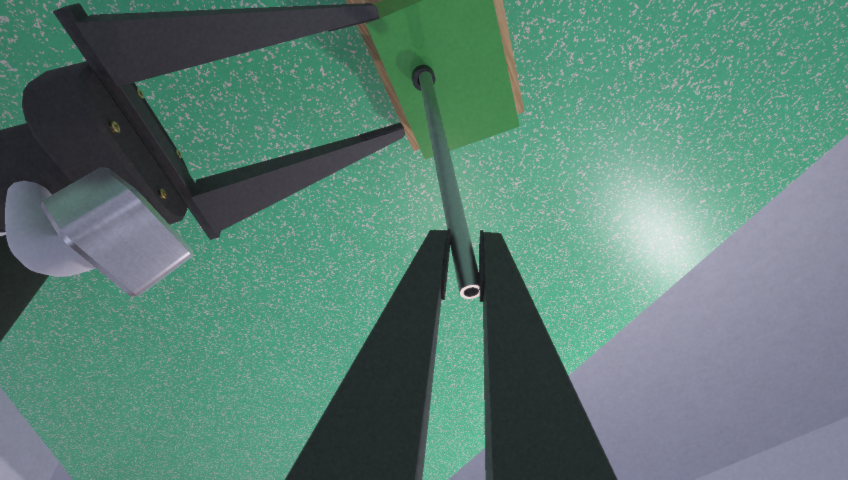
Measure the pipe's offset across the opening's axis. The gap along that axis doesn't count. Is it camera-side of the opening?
Yes.
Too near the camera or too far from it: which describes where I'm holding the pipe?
Too near the camera.
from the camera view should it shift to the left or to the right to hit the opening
to the left
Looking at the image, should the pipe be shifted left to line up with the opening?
Yes
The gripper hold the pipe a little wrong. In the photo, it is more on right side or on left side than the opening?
Right side
